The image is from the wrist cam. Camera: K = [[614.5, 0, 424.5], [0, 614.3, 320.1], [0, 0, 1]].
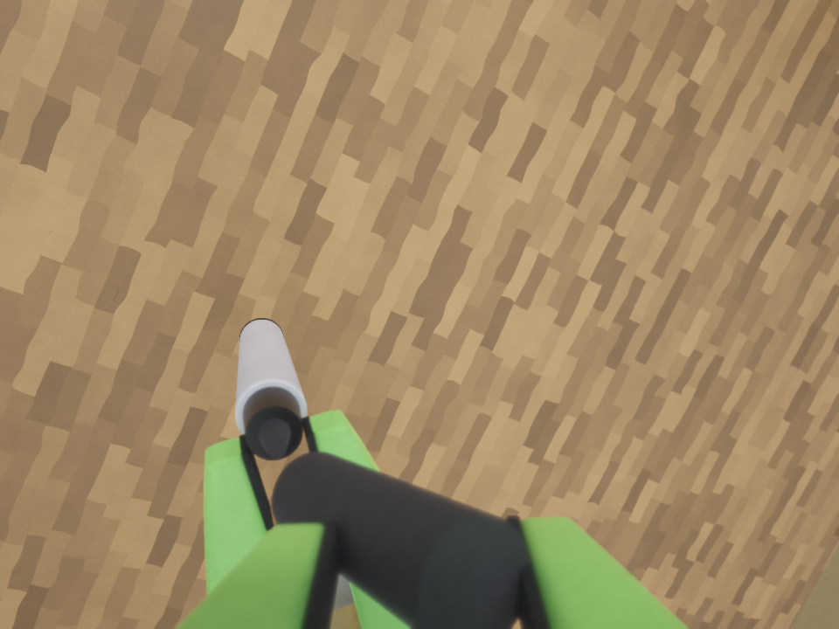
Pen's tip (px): (276, 449)
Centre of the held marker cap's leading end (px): (313, 495)
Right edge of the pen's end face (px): (286, 446)
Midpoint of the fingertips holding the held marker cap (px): (422, 539)
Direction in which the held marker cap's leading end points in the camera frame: [-0.53, 0.03, 0.84]
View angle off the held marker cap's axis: 26°
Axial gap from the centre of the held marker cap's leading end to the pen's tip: 6.3 mm
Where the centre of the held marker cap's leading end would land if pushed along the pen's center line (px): (310, 481)
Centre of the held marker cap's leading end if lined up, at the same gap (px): (278, 461)
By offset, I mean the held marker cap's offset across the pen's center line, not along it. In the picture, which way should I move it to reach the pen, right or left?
left
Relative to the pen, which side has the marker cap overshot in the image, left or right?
Right
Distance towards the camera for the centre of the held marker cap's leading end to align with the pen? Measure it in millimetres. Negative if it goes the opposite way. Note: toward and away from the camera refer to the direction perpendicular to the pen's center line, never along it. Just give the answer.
7.7
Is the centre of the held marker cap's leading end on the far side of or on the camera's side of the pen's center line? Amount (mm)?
Far side, 7.7 mm
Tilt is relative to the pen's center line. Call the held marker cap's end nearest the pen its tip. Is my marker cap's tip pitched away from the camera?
Yes.
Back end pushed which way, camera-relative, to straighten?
Away from the camera.
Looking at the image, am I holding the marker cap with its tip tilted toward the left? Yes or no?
Yes
